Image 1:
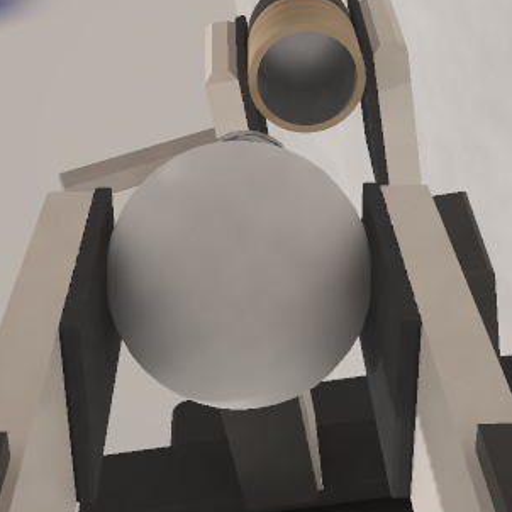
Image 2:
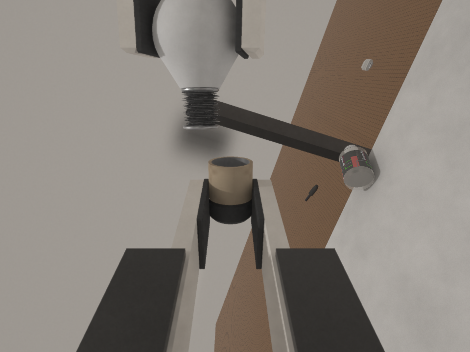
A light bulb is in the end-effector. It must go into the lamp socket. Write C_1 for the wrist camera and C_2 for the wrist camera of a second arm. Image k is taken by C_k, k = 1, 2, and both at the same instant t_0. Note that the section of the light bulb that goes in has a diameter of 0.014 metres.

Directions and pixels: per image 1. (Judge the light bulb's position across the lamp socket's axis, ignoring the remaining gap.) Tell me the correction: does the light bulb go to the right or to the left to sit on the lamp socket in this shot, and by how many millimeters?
To the right, 10 millimeters

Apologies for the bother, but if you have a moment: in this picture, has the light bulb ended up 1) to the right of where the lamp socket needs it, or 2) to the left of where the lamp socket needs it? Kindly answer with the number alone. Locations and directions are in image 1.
2

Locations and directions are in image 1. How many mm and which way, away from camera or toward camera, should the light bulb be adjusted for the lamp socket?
8 mm toward the camera.

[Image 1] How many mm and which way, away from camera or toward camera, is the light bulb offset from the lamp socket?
8 mm away from the camera.

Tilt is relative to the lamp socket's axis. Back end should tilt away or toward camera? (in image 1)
away

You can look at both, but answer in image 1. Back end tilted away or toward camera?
toward

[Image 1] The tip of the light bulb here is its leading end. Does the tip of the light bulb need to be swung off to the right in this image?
No.
